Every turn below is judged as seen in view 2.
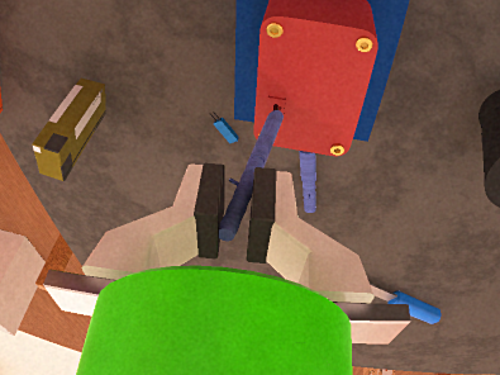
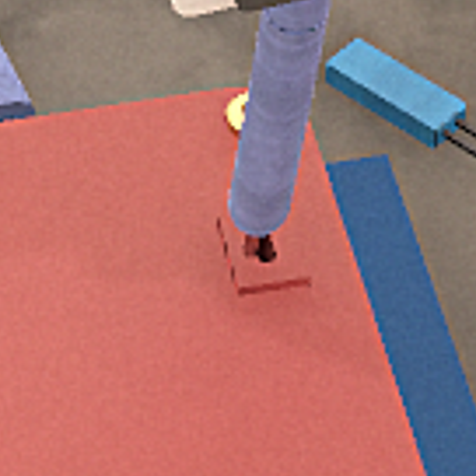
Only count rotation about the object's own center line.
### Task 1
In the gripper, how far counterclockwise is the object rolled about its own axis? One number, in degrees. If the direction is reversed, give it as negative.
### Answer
-21
